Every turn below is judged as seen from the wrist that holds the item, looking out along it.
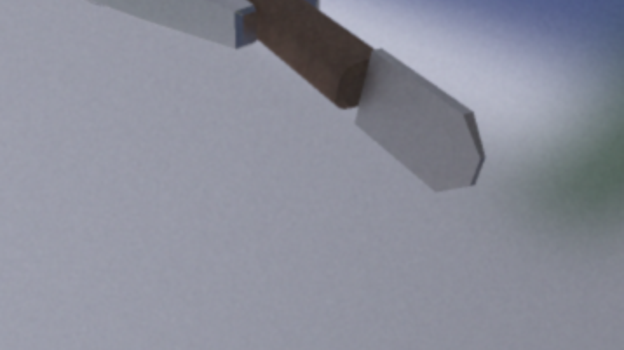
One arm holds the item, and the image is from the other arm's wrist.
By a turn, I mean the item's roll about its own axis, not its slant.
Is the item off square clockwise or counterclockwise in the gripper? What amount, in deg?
counterclockwise, 5°
